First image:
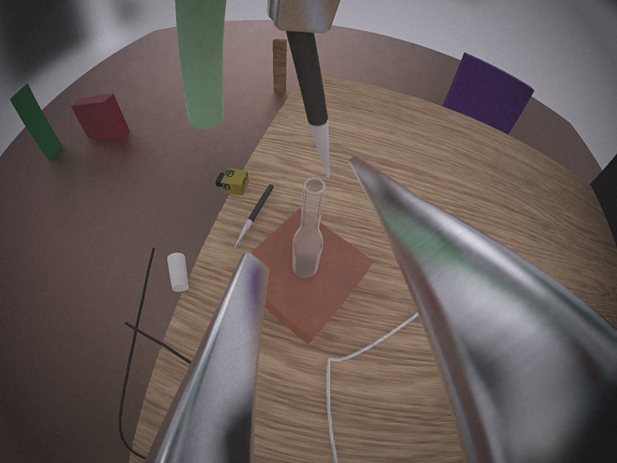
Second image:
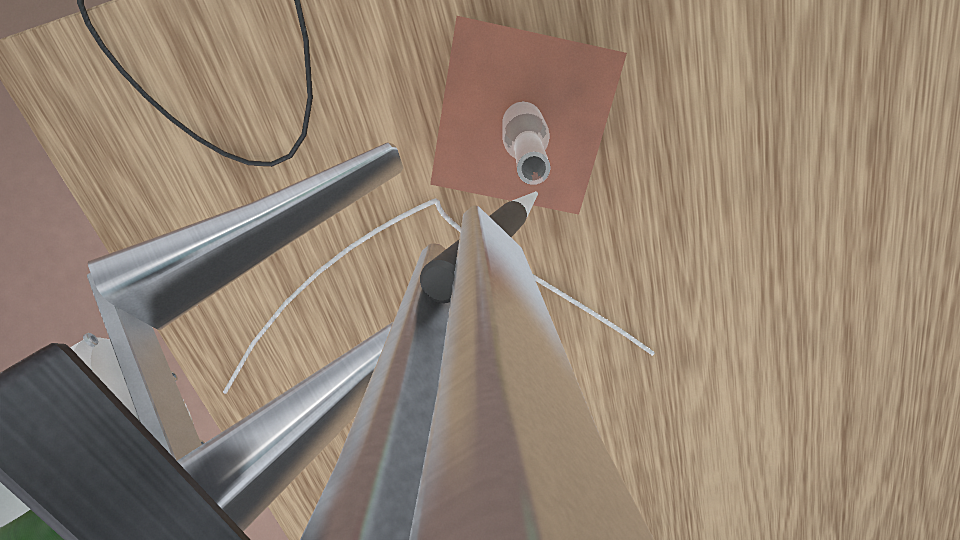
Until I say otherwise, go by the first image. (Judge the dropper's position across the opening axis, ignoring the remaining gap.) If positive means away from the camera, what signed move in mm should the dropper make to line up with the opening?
+2.3 mm
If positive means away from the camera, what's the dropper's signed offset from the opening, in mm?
-2.3 mm
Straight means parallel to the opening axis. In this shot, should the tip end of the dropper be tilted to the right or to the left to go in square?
It should be tilted to the left.
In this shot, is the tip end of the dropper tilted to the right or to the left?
It's tilted to the right.
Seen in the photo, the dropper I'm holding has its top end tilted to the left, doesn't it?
Yes
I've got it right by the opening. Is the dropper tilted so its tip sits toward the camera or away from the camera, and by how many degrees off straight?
Tip away from the camera, 10°
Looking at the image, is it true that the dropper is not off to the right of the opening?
No
